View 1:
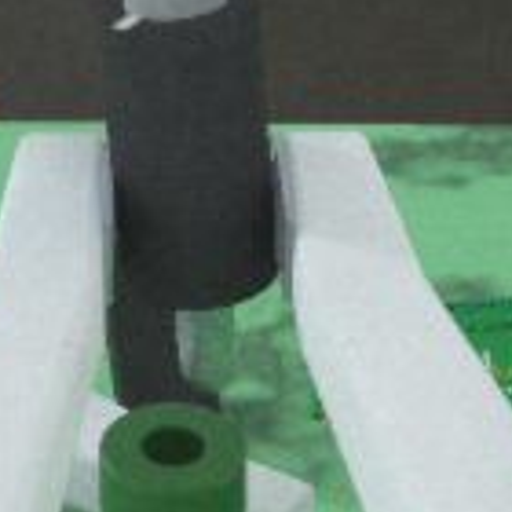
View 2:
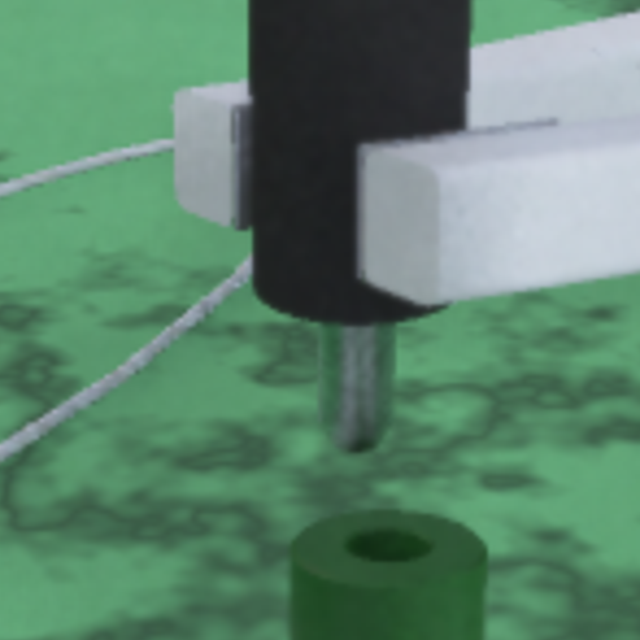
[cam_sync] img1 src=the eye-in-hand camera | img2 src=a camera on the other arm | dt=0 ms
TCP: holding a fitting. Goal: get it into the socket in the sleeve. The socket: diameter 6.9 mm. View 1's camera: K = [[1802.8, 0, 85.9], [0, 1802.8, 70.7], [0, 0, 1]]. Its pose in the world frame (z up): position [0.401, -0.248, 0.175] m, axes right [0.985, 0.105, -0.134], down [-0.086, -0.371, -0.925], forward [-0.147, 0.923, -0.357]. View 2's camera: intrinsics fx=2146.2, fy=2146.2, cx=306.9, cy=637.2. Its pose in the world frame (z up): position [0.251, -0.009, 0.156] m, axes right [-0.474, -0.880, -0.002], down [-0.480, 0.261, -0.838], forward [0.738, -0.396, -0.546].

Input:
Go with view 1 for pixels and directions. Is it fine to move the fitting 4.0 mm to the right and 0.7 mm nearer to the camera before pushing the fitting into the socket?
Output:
Not yet. That move goes the wrong way. Swing the fitting's tail end 6° to the right and 3° nearer to the camera, pivoting on its tip. Shift the fitting 4.0 mm to the left and 0.7 mm nearer to the camera. Then slide it straight in.
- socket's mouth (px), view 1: (173, 445)
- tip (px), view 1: (211, 382)
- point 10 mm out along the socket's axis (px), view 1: (173, 367)
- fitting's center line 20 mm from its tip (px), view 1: (195, 213)
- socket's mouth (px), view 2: (388, 544)
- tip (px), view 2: (355, 440)
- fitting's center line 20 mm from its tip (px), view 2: (358, 199)
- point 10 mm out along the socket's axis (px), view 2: (390, 425)
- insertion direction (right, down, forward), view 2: [0.00, 0.91, 0.42]
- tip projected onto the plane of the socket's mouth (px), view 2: (354, 530)
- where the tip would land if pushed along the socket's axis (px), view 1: (210, 441)
